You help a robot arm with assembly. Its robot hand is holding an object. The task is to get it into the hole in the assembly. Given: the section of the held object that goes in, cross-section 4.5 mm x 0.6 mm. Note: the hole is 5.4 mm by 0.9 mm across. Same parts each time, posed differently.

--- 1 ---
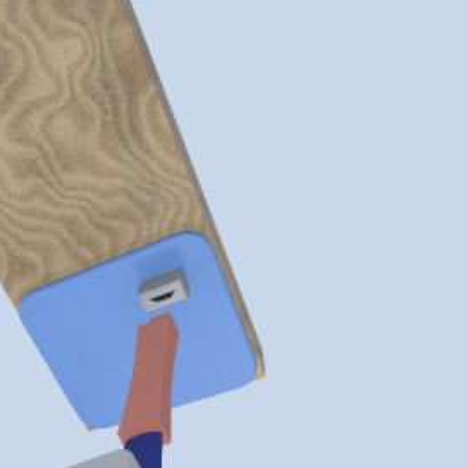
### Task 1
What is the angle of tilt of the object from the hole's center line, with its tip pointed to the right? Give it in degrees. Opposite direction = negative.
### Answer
0

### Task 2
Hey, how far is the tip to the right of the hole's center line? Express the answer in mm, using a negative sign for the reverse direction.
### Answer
0.0

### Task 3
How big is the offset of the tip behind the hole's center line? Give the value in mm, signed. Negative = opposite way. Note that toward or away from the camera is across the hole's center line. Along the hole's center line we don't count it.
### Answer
0.0

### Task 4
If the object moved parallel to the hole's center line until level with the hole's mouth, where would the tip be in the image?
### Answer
(163, 297)

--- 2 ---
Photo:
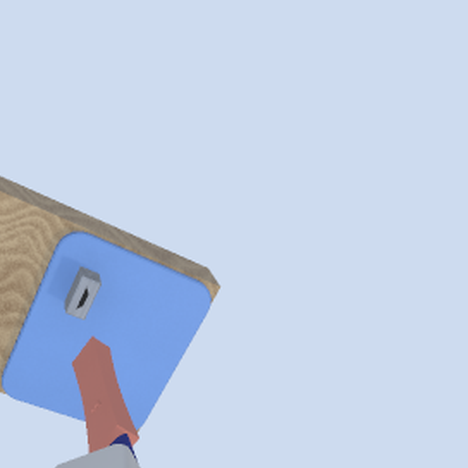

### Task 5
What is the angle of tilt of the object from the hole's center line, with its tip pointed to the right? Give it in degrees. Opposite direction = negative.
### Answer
-2

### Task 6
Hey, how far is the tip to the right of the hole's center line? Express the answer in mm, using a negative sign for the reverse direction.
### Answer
-0.8

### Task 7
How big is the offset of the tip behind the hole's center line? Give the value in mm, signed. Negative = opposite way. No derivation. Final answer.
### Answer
1.4

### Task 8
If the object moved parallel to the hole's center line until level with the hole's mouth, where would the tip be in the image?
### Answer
(81, 305)

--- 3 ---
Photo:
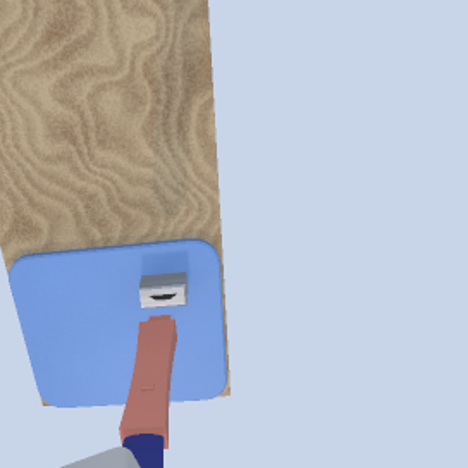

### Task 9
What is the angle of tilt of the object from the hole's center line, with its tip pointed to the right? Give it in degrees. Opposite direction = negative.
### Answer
0

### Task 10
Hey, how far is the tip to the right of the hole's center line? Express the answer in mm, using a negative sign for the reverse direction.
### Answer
-0.1

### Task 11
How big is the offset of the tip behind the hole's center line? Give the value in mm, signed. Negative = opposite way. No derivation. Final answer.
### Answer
0.0

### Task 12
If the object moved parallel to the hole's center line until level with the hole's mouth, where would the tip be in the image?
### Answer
(162, 297)

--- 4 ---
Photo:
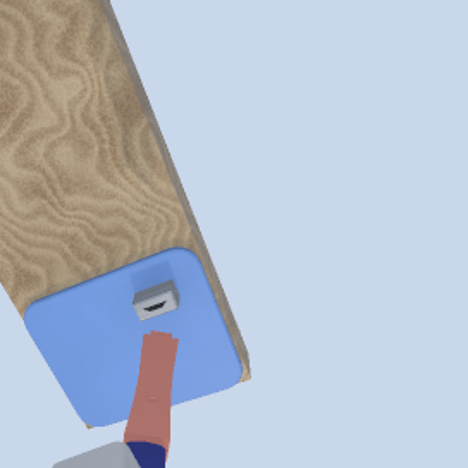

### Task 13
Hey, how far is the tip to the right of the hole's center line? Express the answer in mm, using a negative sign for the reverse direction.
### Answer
2.1

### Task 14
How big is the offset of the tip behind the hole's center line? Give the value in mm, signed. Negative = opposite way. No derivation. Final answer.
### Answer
-4.2

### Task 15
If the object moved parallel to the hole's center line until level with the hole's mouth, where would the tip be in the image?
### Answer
(166, 292)

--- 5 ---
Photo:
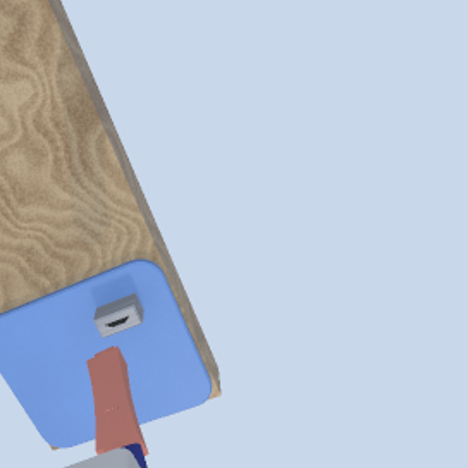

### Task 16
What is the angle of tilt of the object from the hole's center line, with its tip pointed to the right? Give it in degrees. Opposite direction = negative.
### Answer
-8

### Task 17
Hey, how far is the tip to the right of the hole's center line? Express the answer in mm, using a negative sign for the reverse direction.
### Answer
-1.7

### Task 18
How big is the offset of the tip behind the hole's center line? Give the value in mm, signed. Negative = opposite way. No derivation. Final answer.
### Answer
1.2

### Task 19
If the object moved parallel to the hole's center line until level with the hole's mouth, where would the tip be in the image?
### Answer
(109, 326)

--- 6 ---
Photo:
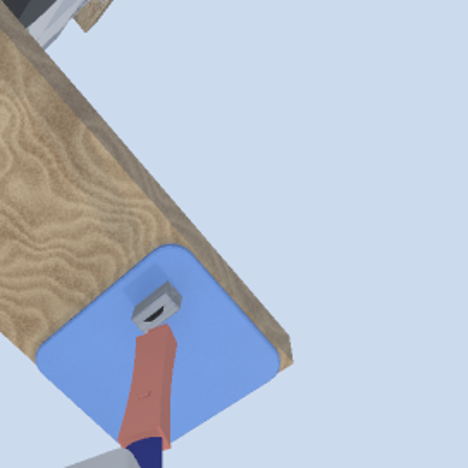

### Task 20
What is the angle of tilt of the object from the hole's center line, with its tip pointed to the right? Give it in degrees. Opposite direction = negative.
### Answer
-2

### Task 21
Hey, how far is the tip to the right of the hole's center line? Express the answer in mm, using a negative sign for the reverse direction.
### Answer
1.2

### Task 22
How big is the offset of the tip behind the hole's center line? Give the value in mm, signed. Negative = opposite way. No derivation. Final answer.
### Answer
-0.8

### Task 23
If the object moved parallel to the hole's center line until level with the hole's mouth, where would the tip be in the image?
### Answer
(161, 313)

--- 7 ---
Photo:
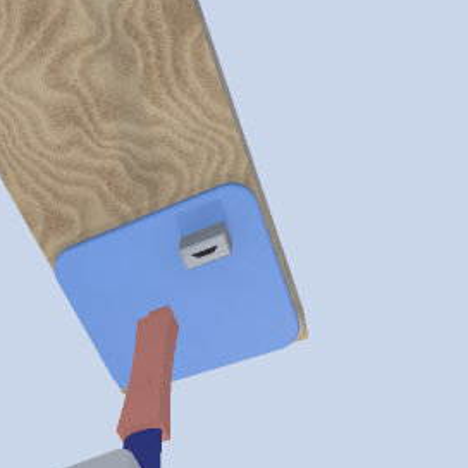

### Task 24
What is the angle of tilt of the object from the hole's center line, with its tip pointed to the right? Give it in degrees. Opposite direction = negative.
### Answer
-1

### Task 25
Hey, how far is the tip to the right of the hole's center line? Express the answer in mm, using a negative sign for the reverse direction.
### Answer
-7.5

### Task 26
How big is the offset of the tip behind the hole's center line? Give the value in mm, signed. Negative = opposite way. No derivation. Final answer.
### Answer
8.3

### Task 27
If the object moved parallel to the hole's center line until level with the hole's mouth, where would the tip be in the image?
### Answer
(164, 284)

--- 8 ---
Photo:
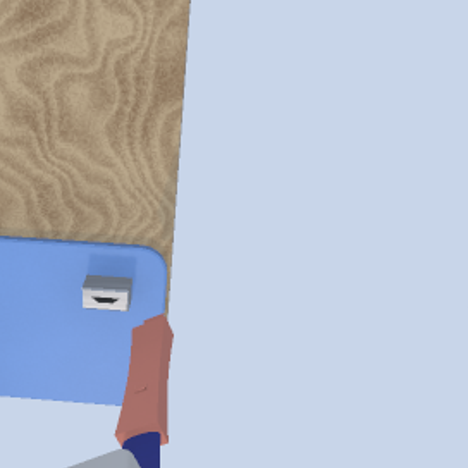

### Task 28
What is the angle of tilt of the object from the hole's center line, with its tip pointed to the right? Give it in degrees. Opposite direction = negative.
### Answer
-1

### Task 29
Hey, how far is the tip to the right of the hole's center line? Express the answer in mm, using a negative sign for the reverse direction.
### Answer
10.7

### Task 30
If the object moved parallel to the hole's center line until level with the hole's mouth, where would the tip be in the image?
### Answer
(156, 305)
